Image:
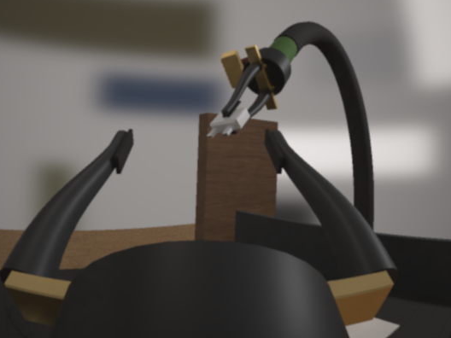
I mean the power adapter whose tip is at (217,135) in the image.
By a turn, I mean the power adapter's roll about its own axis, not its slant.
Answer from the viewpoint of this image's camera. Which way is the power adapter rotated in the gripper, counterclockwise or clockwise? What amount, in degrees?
7 deg counterclockwise

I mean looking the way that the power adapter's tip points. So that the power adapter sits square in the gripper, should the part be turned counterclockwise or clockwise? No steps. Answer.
counterclockwise

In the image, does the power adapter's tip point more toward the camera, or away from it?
toward
